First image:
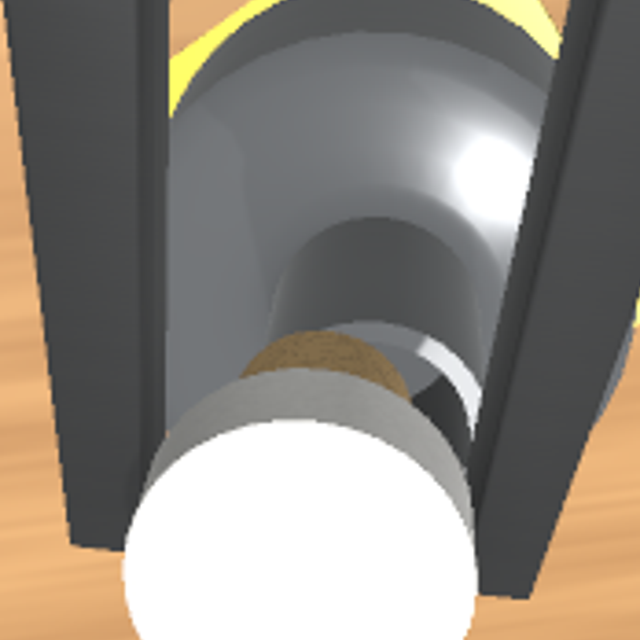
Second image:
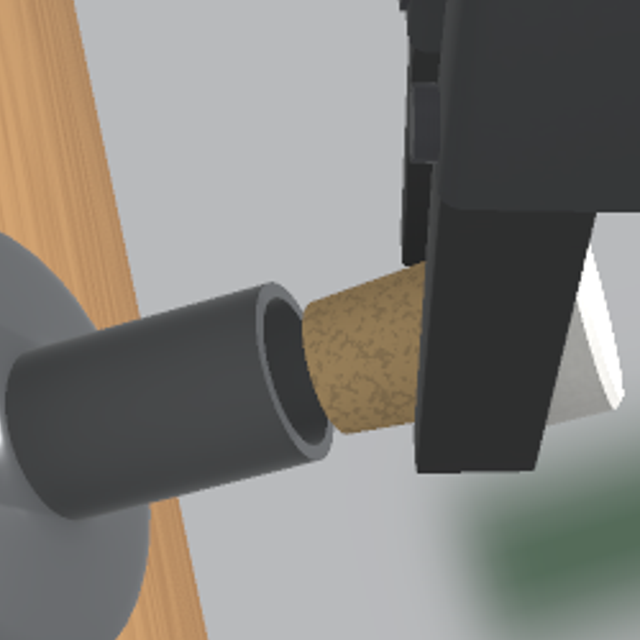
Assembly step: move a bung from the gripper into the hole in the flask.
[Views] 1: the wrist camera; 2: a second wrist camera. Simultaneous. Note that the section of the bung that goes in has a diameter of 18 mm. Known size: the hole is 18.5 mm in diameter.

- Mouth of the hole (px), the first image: (369, 438)
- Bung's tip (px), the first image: (322, 417)
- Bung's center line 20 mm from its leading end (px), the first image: (308, 518)
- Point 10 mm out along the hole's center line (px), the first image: (367, 484)
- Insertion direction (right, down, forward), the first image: [0.00, -0.51, 0.86]
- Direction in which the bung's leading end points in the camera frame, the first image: [0.00, -0.51, 0.86]
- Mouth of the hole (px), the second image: (297, 371)
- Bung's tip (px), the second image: (331, 368)
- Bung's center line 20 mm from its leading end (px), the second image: (496, 324)
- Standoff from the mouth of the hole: 6.1 mm
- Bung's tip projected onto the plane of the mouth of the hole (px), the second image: (282, 381)
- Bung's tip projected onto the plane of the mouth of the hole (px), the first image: (325, 390)
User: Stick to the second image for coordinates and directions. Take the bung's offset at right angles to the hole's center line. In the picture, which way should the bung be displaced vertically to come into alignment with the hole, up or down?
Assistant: Up
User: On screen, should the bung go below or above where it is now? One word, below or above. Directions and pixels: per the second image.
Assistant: above
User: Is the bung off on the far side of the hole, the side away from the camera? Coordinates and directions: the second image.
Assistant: No
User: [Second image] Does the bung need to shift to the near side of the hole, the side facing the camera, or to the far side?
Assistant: far
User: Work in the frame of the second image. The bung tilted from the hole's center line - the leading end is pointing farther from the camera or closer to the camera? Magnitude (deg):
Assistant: 0°
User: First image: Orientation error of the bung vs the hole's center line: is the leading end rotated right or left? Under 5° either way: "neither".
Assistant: neither
